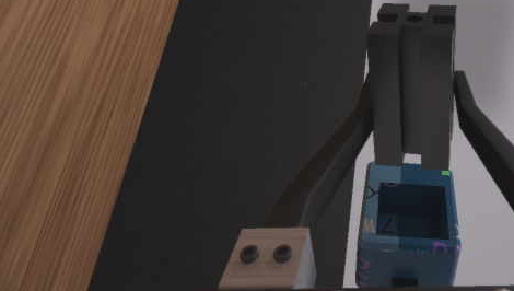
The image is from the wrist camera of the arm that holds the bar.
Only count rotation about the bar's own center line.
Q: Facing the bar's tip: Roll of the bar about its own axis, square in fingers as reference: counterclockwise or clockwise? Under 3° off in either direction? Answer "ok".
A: counterclockwise
